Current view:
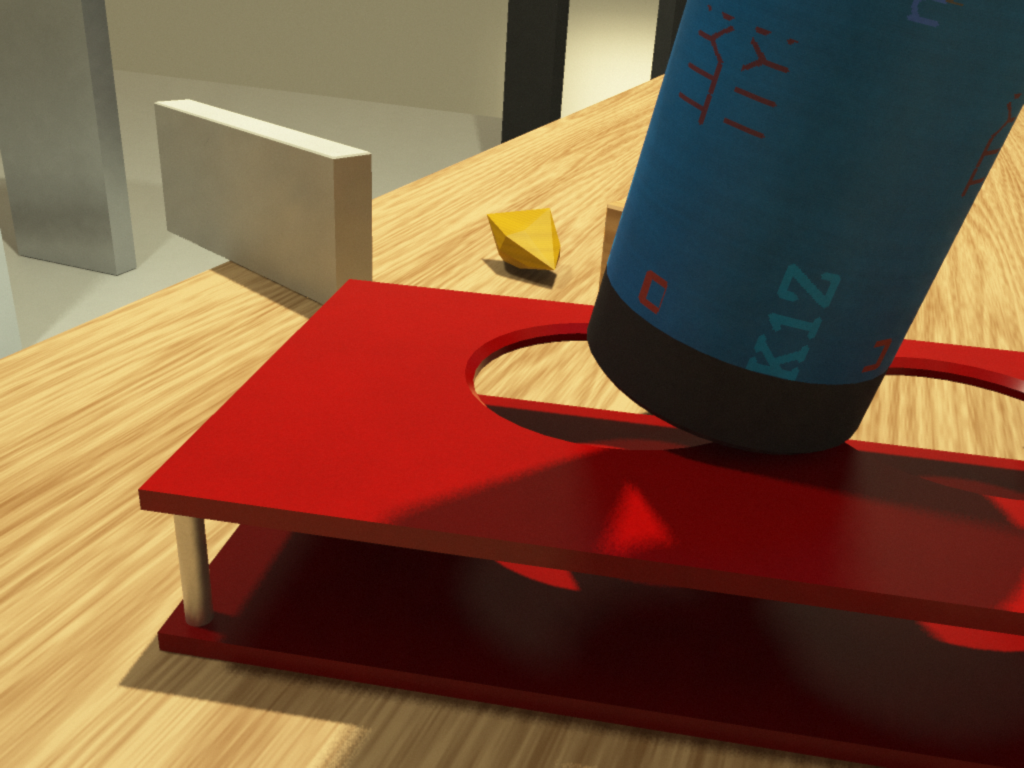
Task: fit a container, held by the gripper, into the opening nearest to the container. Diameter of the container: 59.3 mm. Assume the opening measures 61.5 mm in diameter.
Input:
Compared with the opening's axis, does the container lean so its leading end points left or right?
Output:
Left
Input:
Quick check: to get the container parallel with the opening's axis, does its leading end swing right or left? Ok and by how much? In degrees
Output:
11 degrees right
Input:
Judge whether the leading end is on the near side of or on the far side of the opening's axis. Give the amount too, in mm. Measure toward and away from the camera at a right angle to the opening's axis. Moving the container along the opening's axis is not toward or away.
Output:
3.6 mm to the near side
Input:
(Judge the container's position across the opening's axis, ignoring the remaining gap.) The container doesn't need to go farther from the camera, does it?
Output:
Yes, it does.
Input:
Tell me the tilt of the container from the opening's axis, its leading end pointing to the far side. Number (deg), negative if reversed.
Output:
4
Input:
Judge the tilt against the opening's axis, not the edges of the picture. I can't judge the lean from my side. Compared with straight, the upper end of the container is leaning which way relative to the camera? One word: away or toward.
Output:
toward
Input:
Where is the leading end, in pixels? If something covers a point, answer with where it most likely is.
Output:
x=719, y=374
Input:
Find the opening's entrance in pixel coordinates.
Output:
x=612, y=377
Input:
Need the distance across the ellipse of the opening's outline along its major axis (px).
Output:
280
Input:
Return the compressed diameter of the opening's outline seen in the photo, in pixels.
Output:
115
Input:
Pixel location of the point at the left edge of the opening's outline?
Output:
x=478, y=359
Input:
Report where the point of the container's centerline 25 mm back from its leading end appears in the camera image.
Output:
x=761, y=269
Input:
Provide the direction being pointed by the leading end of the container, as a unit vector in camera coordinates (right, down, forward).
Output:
[-0.22, 0.83, 0.51]
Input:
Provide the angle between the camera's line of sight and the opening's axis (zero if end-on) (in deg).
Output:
66
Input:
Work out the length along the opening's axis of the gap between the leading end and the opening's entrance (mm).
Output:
5.6
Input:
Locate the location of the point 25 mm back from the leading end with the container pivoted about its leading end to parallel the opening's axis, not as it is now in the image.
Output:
x=737, y=261
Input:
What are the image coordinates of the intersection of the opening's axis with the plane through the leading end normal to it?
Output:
x=614, y=354
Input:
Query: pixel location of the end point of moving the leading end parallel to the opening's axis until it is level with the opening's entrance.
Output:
x=715, y=398
